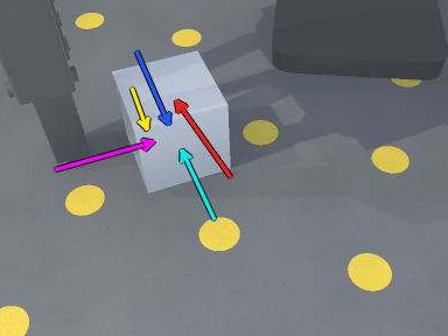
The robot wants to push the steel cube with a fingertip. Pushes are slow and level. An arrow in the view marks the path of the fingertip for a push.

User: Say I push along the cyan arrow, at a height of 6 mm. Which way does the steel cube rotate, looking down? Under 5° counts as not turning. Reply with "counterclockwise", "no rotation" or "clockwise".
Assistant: no rotation
